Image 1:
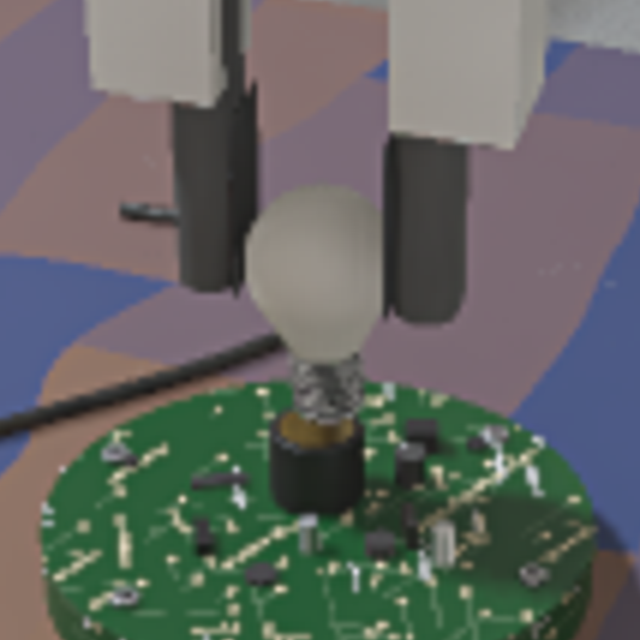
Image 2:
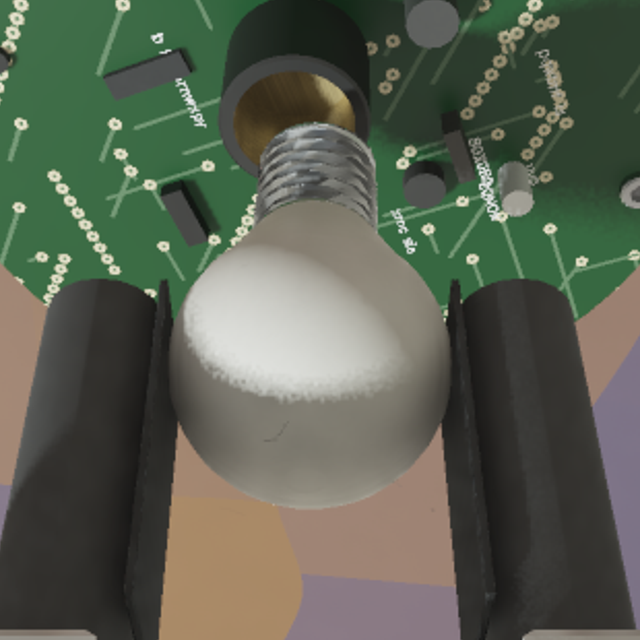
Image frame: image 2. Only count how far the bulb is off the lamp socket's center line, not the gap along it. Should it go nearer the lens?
Yes
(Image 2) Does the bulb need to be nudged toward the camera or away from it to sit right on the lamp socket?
Toward it
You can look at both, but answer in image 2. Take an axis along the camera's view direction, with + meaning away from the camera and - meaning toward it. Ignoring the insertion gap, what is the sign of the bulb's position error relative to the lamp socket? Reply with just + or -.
+
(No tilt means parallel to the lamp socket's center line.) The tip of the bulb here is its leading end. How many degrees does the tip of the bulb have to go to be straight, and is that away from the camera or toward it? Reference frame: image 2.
5°, away from the camera
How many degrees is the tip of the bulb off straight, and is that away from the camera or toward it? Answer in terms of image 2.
5°, toward the camera
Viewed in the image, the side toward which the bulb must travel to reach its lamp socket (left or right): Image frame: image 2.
Left
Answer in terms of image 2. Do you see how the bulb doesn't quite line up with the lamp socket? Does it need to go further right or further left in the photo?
It needs to go further left.
